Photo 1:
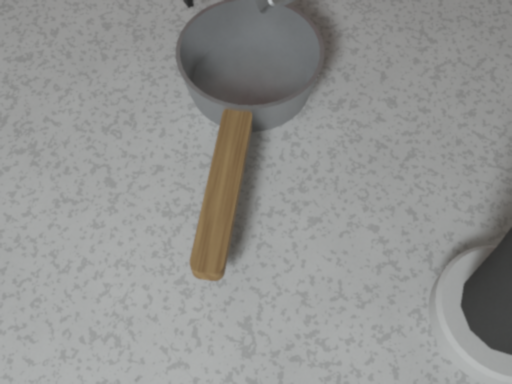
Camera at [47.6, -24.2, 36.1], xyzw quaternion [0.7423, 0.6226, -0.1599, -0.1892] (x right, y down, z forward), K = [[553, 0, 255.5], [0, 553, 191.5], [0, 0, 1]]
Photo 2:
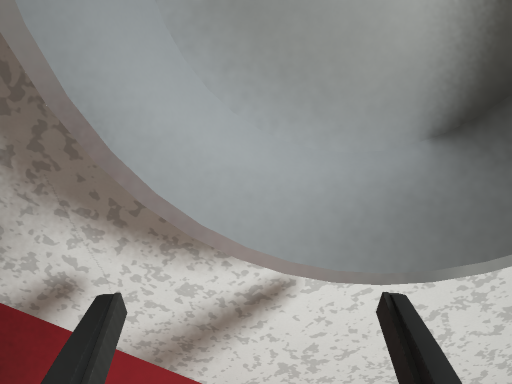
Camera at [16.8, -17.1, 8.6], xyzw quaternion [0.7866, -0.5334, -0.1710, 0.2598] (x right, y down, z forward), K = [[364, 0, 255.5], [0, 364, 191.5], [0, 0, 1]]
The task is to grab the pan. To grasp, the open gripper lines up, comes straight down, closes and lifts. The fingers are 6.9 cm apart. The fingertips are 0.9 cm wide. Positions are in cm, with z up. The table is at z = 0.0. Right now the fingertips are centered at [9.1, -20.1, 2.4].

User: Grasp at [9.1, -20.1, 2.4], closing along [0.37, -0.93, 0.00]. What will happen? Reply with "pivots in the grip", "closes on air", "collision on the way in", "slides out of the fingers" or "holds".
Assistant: closes on air
